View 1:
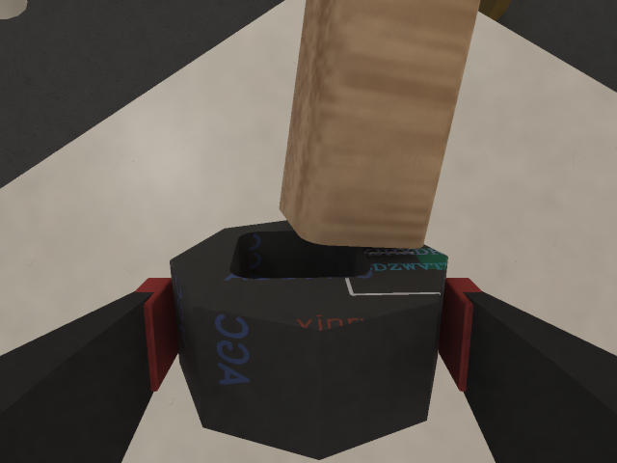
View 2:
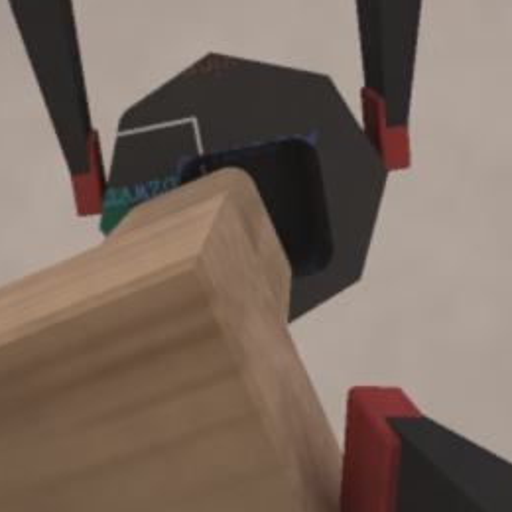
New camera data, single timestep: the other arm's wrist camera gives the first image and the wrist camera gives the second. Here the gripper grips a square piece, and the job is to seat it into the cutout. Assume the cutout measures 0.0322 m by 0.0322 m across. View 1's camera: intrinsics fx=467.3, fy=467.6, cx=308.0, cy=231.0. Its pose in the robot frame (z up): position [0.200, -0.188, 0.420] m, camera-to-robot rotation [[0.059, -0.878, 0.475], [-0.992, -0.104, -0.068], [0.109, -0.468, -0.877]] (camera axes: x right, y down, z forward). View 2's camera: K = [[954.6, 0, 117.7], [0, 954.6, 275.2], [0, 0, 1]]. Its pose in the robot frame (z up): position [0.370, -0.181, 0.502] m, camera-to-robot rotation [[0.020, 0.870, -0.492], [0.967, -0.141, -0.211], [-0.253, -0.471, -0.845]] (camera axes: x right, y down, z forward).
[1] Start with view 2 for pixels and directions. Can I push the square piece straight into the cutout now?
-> No. Swing the square piece's back end 7.8° right, pivoting on its leading end. Twist it 13.2° clockwise, as seen from its back end. Move the square piece 11.3 mm right and 6.9 mm toward the top of the picture. Then guide it straight in.
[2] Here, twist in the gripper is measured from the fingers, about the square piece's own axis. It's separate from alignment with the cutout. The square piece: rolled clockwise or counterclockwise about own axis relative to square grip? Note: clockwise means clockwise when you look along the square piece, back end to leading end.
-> Counterclockwise
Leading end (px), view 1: [347, 224]
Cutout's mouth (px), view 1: [299, 251]
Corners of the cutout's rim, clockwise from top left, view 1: [240, 231], [354, 230], [375, 276], [226, 279]
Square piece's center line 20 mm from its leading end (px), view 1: [361, 147]
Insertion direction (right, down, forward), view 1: [0.00, 0.95, 0.32]
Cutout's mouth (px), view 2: [256, 216]
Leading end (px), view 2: [207, 249]
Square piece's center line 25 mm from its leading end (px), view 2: [194, 279]
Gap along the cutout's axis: 5.4 mm
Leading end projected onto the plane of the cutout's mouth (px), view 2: [206, 244]
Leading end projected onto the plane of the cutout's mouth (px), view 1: [346, 244]
